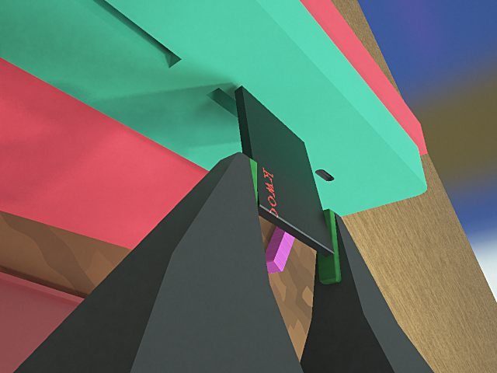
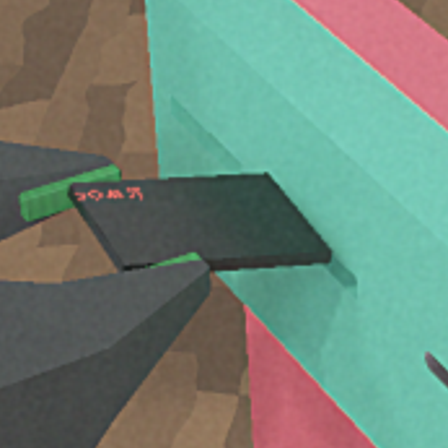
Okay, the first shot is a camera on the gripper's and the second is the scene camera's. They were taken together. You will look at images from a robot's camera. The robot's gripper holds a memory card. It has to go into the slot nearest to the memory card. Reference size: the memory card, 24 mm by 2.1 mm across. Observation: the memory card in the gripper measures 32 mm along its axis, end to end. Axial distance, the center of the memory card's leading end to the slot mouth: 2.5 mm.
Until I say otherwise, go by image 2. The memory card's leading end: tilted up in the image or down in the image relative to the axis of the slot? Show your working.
Leading end at (299, 216)
30 mm back along its center line: (107, 228)
If it were straight, that would be at (114, 277)
The difference has a component of 47.7 px up in the image
At about 7.07 px/mm, that's 47.7 / 7.07 = 6.7 mm
Its rear end leans asin(6.7 / 30) = 13° that way, so its leading end points down in the image
Answer: Down
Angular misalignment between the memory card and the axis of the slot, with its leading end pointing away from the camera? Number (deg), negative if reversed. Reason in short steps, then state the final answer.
If it were straight, the memory card would be seen about 68° from end-on
It's seen about 65° from end-on
Its rear end leans 68 - 65 = 3° towards the camera, so its leading end points away from the camera
Answer: 3
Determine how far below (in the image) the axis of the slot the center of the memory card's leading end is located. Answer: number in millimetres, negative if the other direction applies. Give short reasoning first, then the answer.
Leading end at (299, 216), slot at (314, 246)
Gap along the axis ≈ 2.5 mm
Pushed straight in, it lands at (314, 211)
Its miss has a component of 33.0 px up in the image
Scale that way ≈ 6.79 px/mm
Offset = 33.0 / 6.79 = 4.9 mm
Answer: -4.9
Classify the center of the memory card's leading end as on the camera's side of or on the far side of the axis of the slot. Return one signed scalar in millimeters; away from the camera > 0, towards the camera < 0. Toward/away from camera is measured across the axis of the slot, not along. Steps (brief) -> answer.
Image 2: leading end at (299, 216), slot at (314, 246)
Image 1: leading end at (272, 118), slot at (249, 119)
Let g be the gap along the axis, d the offset away from image 2's camera, and s the offset downward in image 2
s ≈ -4.9 mm
In image 2 it looks 0.7 mm out along the axis: 0.92 g + 0.38 d = 0.7
In image 1 it looks 5.3 mm across the axis (right is positive): -0.97 d - 0.24 s = 5.3
Solving: g = 2.5 mm, d = -4.3 mm
Answer: -4.3
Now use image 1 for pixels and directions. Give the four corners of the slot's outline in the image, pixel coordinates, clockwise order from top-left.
(206, 95), (218, 87), (286, 139), (274, 144)
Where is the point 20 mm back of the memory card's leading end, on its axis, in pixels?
(285, 183)
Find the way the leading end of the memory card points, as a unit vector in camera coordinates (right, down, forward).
[-0.10, -0.77, 0.63]
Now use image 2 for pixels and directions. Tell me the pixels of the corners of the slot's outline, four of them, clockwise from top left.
(273, 195), (356, 277), (357, 300), (274, 217)
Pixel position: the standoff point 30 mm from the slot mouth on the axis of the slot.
(132, 307)
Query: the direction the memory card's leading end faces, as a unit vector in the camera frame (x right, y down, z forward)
[0.91, -0.06, 0.41]
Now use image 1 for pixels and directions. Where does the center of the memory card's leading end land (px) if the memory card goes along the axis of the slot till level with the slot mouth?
(271, 109)
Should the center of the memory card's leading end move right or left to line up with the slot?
Left
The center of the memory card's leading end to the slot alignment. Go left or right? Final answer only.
Left
